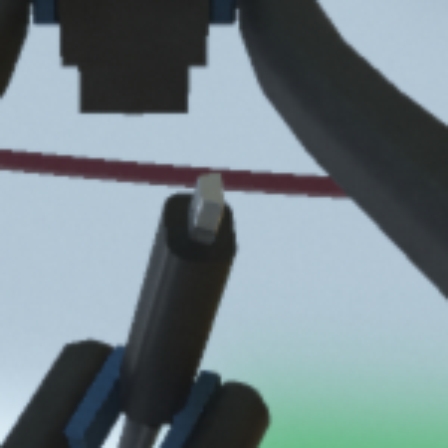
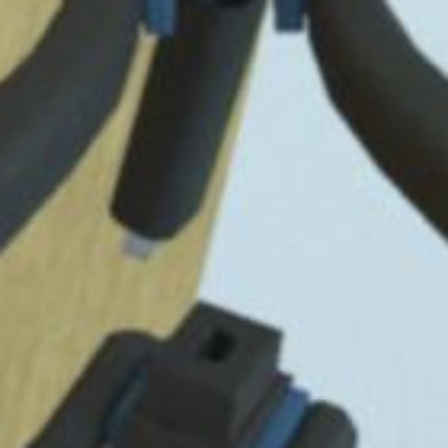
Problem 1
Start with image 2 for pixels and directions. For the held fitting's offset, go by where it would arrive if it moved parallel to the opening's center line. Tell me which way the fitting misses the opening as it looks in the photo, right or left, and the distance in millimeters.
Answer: Left, 8.5 millimeters
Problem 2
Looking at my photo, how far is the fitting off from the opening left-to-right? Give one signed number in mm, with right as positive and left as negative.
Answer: -8.5 mm
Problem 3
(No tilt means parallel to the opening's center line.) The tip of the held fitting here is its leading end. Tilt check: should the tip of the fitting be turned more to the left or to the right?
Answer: right
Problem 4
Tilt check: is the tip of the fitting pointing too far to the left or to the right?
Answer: left
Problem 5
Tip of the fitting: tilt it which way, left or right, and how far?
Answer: 9° to the right
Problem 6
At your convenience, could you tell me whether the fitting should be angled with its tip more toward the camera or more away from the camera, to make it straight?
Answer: Toward
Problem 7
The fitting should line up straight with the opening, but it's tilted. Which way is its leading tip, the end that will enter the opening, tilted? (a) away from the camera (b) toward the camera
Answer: a
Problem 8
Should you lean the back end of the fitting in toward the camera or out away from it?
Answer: away
